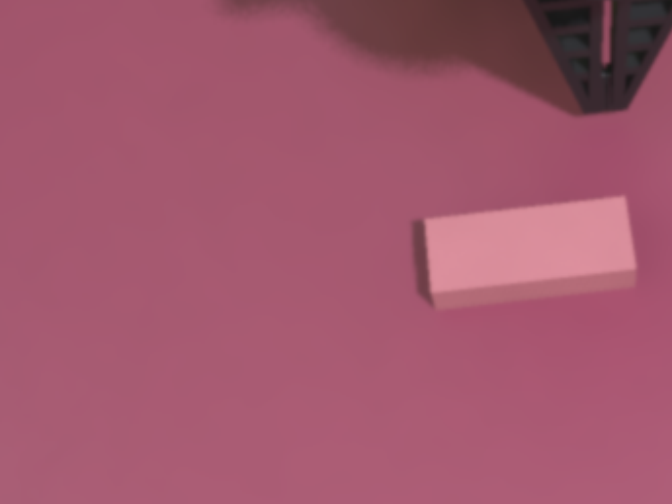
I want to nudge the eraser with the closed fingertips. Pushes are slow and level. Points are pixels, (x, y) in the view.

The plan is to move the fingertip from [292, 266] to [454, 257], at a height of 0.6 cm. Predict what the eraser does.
It slides along with almost no turn.
